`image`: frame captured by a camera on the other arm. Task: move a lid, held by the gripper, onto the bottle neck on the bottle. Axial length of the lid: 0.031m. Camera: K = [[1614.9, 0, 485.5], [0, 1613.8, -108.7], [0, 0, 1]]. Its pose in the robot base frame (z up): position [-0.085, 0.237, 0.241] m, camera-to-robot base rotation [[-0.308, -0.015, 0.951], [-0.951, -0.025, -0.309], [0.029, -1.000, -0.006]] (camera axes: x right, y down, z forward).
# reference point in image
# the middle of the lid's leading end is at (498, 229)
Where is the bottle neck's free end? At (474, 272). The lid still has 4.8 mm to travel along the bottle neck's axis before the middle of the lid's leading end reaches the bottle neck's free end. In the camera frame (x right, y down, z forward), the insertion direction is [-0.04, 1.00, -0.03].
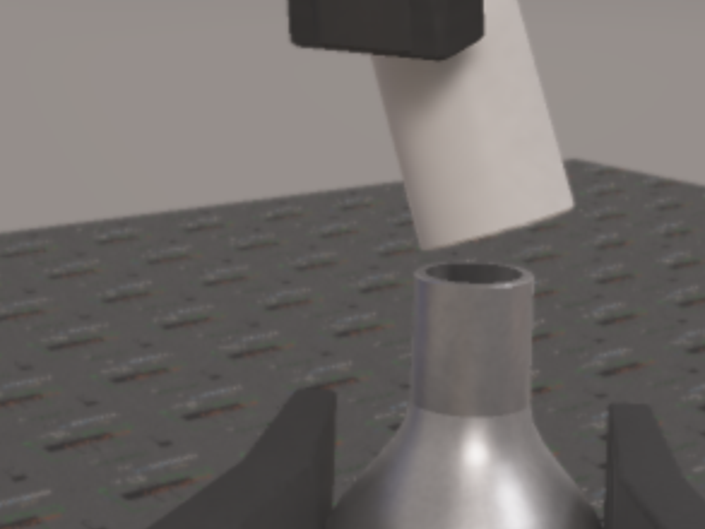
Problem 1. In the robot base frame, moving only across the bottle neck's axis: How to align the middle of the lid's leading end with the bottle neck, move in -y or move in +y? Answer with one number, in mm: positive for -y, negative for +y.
-1.5
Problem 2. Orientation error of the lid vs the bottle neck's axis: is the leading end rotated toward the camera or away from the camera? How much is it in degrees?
toward, 7°
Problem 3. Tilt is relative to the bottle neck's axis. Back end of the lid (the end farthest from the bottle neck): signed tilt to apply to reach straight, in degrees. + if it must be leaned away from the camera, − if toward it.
-7°
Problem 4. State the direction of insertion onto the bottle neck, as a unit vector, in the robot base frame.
[-0.03, 0.02, -1.00]
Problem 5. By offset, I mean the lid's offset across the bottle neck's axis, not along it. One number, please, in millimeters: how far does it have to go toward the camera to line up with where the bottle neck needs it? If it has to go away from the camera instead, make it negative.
-1.9 mm
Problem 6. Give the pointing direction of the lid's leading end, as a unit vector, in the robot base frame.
[-0.24, -0.23, -0.94]
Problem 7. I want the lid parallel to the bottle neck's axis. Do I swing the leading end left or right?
left
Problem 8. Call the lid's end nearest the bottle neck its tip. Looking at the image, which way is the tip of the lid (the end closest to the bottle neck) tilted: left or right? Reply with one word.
right
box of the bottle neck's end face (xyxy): [414, 260, 533, 285]
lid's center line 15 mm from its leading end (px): (458, 83)
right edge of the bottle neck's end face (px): (534, 275)
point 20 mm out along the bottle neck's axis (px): (481, 74)
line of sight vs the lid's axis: 87°
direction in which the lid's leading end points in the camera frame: [0.26, 0.95, -0.15]
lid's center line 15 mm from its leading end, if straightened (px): (503, 78)
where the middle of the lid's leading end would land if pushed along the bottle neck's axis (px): (496, 277)
